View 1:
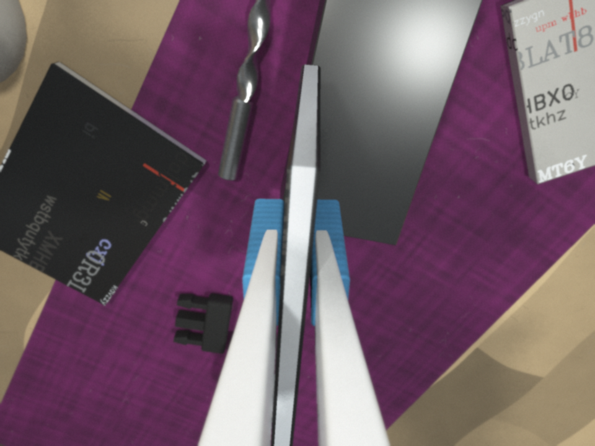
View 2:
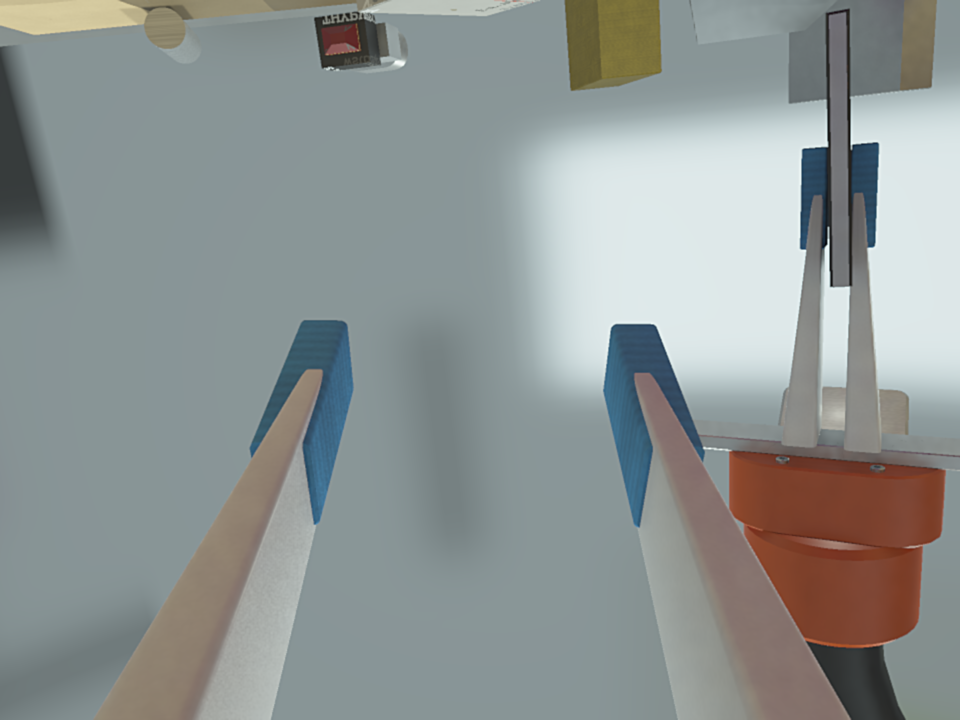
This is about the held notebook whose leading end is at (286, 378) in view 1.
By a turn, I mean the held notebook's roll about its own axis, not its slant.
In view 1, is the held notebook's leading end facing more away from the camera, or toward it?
away
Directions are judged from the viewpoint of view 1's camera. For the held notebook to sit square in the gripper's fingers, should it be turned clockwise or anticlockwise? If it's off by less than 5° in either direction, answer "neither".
neither
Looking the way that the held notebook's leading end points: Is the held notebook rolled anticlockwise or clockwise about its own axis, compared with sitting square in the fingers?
clockwise
